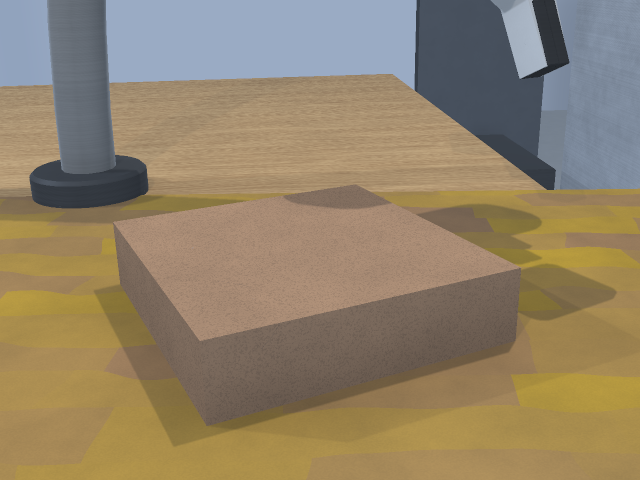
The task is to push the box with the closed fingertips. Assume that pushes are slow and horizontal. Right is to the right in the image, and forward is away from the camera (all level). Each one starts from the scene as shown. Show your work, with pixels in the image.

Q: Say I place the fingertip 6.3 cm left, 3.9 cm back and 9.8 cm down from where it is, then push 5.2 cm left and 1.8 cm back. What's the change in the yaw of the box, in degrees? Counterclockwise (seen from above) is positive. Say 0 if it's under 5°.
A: Center of mass: (298, 276)
Path: (441, 254) to (354, 267)
Looking along the push, its line passes 2.3 cm right of the center of mass.
Pushing on the right turns it counterclockwise.
Answer: 12

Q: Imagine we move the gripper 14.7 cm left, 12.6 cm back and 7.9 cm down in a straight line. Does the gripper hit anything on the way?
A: Path of the gripper's tip: (544, 71) to (290, 286)
Height above the table: 10.7 cm to 2.8 cm
After 17.2 cm, a finger hits the box at (335, 242).
Answer: Yes

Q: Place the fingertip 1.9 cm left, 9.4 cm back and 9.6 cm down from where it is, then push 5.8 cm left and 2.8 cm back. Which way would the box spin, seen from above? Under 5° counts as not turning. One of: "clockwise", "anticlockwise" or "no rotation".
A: Center of mass: (298, 276)
Path: (542, 287) to (437, 312)
Looking along the push, its line passes 5.6 cm left of the center of mass.
Pushing on the left turns it clockwise.
Answer: clockwise

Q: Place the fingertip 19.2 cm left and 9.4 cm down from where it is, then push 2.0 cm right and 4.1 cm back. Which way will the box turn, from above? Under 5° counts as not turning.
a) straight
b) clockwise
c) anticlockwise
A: Center of mass: (298, 276)
Path: (227, 227) to (253, 250)
Looking along the push, its line passes 0.2 cm right of the center of mass.
That leaves almost no lever to turn it.
Answer: a

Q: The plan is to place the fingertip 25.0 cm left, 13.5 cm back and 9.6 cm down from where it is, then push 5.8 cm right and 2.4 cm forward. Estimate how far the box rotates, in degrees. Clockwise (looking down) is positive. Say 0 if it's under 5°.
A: Center of mass: (298, 276)
Path: (68, 331) to (200, 306)
Looking along the push, its line passes 0.1 cm left of the center of mass.
That leaves almost no lever to turn it.
Answer: 0

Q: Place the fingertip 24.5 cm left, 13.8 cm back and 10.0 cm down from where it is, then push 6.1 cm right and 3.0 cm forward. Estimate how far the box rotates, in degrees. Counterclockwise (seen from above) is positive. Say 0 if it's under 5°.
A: Center of mass: (298, 276)
Path: (79, 340) to (218, 311)
Looking along the push, its line passes 0.3 cm left of the center of mass.
That leaves almost no lever to turn it.
Answer: 0
